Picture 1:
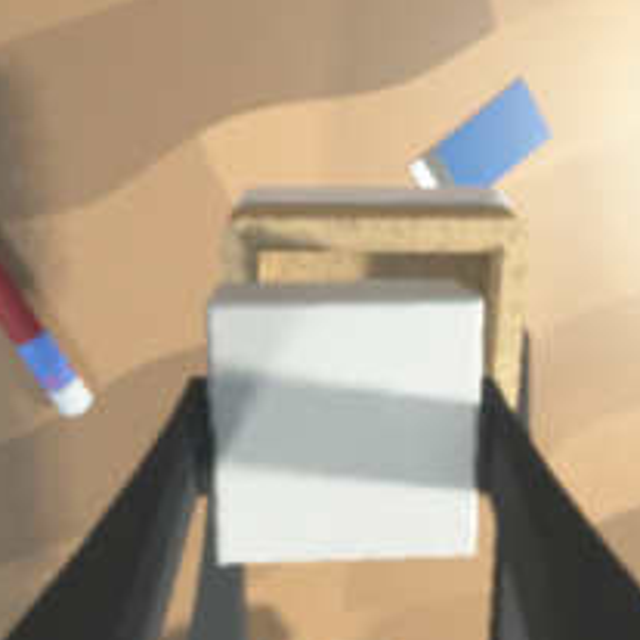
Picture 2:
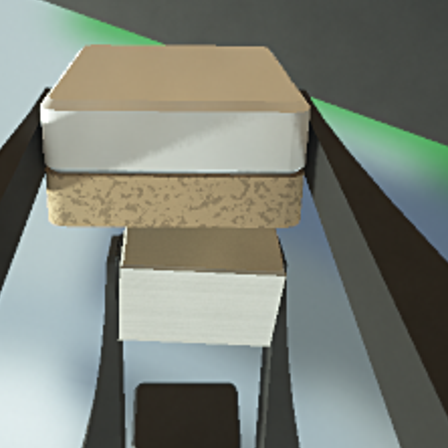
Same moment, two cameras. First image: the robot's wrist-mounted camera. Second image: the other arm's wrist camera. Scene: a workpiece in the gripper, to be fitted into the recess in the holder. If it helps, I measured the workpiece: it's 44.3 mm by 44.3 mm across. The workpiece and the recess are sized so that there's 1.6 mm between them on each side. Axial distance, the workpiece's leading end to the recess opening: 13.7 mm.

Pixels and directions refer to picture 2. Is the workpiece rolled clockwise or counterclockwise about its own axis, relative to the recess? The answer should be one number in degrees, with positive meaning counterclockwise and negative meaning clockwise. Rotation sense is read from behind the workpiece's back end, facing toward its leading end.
0
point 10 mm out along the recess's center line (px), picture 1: [375, 383]

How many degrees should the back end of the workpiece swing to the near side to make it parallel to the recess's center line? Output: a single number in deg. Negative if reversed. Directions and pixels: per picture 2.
+12
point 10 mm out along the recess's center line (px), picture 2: [174, 203]
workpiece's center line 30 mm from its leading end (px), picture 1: [346, 434]

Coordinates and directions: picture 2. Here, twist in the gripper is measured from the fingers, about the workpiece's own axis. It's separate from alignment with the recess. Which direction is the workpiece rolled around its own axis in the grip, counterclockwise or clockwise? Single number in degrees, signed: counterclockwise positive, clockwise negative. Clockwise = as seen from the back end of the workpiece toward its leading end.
0
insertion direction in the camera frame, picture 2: [0.01, -0.94, -0.33]

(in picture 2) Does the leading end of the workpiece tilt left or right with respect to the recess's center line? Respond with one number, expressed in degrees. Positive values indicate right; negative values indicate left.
+3

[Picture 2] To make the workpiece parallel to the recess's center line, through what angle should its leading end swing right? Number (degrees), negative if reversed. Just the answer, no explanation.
-3
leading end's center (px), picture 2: [201, 214]
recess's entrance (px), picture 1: [374, 364]

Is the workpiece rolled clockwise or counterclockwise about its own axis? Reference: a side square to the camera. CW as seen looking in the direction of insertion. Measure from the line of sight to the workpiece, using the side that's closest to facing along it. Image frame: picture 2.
clockwise
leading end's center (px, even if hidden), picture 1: [337, 392]
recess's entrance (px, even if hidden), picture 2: [175, 172]

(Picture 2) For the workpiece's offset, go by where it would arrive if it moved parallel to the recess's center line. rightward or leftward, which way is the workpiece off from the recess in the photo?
rightward
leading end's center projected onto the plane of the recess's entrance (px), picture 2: [202, 172]
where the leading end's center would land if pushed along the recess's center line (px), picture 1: [337, 365]
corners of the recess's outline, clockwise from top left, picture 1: [257, 255], [493, 254], [478, 460], [267, 462]
